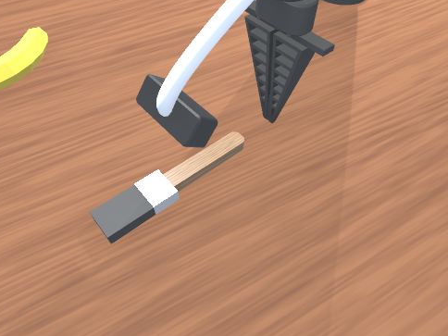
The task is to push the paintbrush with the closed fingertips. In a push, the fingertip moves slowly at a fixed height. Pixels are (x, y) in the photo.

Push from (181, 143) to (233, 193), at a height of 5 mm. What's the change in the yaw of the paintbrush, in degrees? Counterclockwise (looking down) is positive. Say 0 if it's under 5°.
-40
